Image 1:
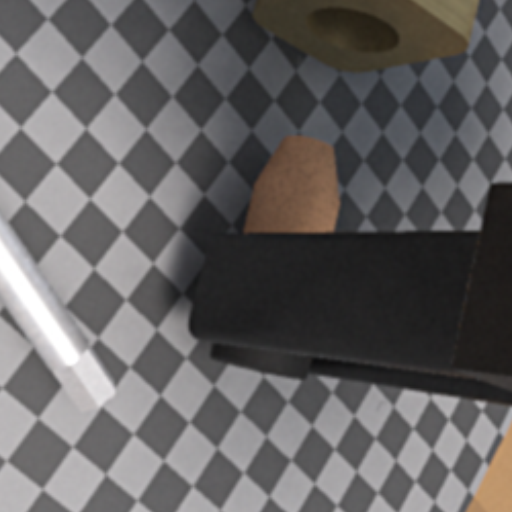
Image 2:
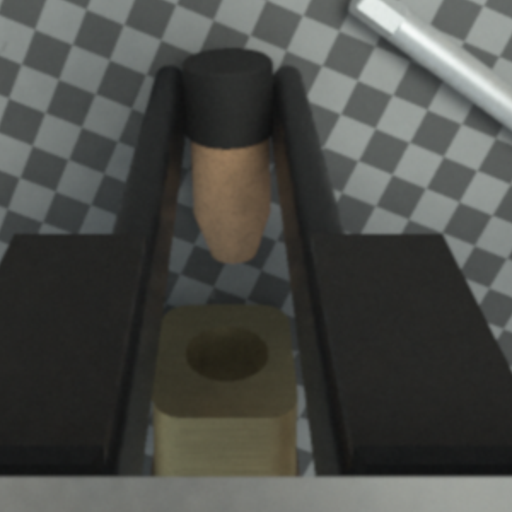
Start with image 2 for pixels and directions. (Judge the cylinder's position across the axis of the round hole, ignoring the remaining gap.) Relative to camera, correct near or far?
Near
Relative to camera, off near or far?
Far
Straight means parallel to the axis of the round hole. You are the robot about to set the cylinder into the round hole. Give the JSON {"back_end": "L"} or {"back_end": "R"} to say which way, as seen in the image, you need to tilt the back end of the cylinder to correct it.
{"back_end": "R"}
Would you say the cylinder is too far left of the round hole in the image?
No
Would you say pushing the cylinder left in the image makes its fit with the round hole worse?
No
